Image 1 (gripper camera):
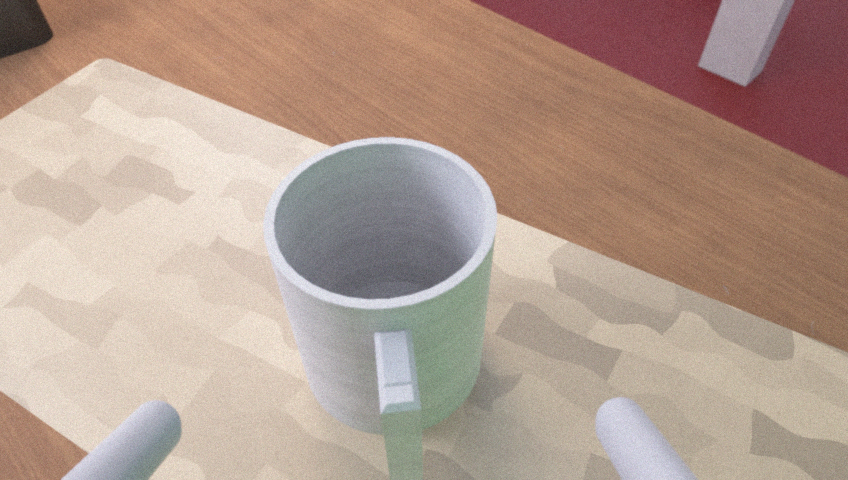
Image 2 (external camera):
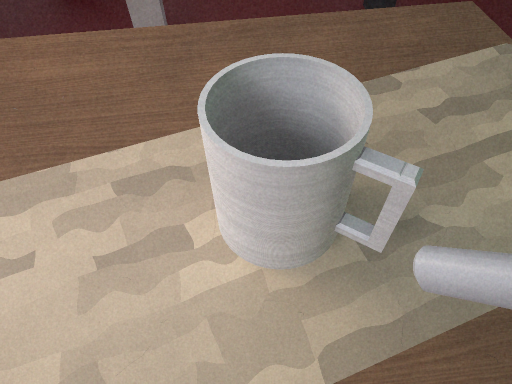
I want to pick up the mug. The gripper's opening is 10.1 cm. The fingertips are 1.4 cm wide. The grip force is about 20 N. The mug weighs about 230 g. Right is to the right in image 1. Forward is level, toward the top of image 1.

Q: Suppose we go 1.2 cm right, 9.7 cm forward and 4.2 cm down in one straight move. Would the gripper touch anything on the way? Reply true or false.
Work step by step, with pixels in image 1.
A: Path of the gripper's tip: [388, 422] to [433, 237]
Height above the table: 10.6 cm to 6.4 cm
After 7.3 cm, a finger hits the mug at [276, 271].
Answer: true
